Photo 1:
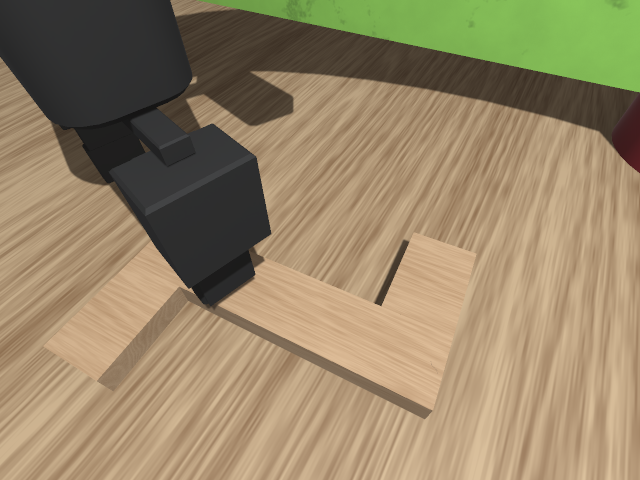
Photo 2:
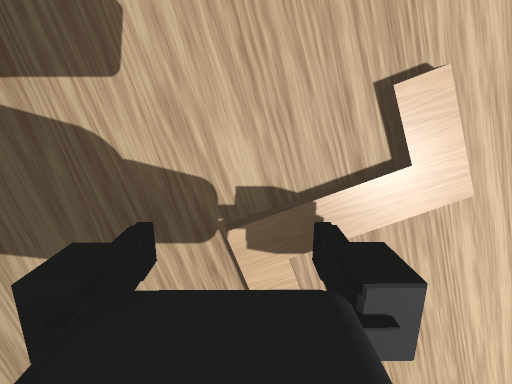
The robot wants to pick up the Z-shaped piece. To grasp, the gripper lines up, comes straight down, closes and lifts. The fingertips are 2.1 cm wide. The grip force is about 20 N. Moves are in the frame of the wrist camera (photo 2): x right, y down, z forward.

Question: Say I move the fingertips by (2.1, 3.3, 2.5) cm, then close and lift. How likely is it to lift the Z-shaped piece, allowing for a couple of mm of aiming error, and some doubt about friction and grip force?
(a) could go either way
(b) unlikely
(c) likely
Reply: c
